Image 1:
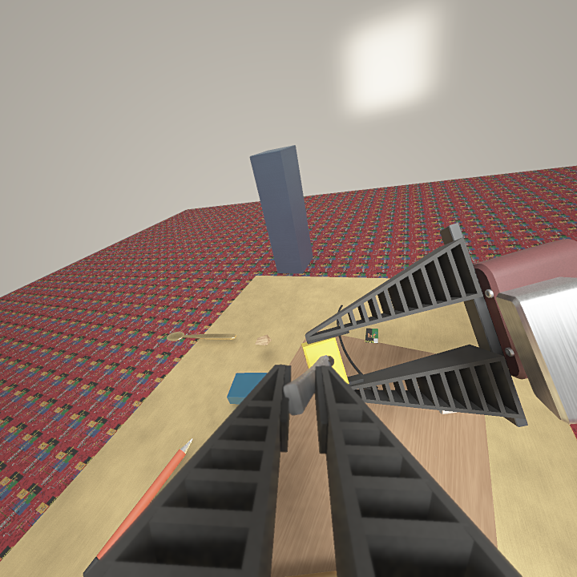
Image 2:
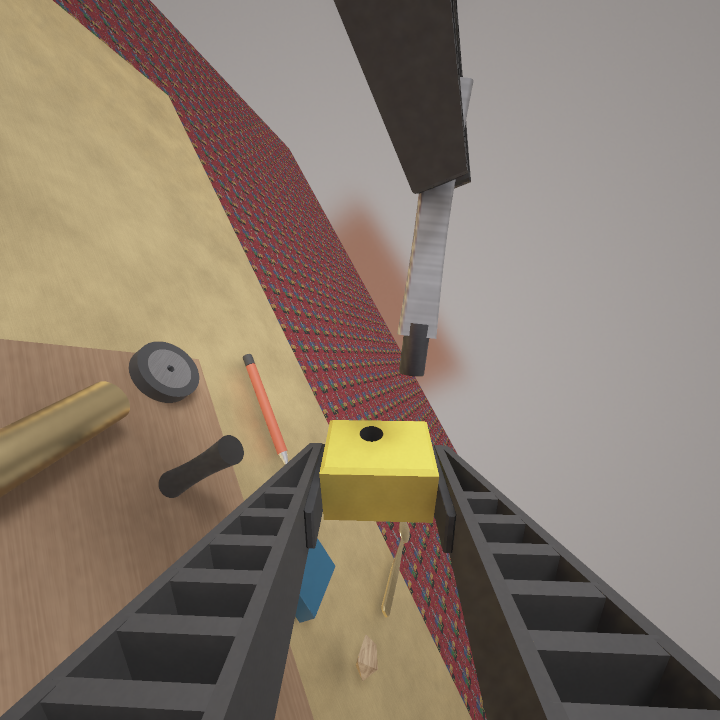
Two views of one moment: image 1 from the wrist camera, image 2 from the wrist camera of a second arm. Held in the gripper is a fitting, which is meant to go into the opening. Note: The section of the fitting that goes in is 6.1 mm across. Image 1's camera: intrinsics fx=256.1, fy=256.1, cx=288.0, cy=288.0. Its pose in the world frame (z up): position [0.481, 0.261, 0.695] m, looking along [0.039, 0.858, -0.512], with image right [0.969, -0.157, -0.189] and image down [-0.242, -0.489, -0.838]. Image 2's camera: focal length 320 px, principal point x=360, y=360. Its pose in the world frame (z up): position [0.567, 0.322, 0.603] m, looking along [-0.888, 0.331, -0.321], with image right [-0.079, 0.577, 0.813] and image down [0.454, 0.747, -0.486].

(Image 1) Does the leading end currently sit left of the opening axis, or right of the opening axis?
right
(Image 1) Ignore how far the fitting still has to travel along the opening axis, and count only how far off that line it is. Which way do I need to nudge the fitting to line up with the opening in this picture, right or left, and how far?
Left, 1 mm
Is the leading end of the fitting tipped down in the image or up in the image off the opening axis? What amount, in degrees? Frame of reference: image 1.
down, 1 deg
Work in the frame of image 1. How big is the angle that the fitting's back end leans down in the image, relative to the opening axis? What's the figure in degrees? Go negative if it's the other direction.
-1
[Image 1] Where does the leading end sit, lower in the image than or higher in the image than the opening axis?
higher
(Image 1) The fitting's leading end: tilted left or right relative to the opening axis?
right
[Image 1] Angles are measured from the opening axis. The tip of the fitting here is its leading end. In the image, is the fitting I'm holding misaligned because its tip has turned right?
Yes
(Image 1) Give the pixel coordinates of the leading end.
x=328, y=361
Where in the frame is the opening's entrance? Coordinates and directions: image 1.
x=321, y=370
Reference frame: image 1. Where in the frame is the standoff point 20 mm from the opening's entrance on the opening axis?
x=327, y=379
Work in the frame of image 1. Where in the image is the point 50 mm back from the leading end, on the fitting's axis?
x=305, y=387
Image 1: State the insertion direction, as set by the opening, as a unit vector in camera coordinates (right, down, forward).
[-0.02, 0.07, 1.00]
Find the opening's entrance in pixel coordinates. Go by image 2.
x=371, y=433
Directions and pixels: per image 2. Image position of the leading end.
x=411, y=374
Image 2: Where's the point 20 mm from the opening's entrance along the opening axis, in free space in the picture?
x=371, y=372
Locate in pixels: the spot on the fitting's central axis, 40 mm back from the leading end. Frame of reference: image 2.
x=434, y=200
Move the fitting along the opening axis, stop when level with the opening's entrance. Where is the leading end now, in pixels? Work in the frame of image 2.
x=406, y=442
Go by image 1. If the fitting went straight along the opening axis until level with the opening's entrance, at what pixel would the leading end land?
x=322, y=353
